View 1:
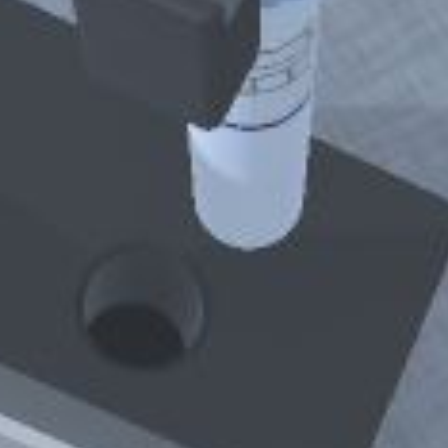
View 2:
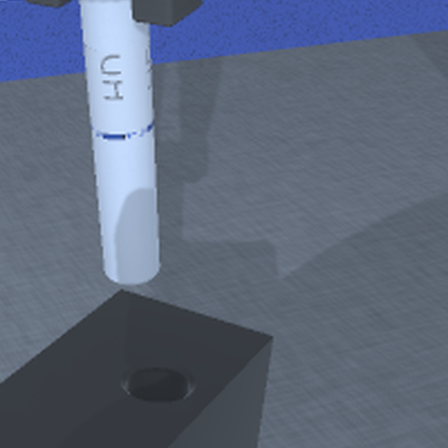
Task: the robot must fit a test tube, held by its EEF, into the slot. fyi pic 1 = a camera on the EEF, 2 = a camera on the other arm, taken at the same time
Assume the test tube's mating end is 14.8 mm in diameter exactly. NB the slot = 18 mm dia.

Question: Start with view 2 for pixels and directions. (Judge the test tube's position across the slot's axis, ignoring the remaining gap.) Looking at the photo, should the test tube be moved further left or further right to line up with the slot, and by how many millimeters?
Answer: Further right, 9 mm

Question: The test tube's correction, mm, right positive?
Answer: 9 mm

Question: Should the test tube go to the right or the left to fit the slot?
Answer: It should go to the right.

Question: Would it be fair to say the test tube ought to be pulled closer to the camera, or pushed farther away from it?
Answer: pulled

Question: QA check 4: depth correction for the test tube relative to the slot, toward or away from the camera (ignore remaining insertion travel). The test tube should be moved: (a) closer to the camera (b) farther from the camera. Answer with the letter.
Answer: a

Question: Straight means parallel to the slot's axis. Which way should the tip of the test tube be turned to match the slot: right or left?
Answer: Left

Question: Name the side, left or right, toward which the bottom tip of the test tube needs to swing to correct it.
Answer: left

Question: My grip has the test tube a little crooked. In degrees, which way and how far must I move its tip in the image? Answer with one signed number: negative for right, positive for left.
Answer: 5°

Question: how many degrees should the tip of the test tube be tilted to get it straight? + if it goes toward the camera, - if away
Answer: +6°
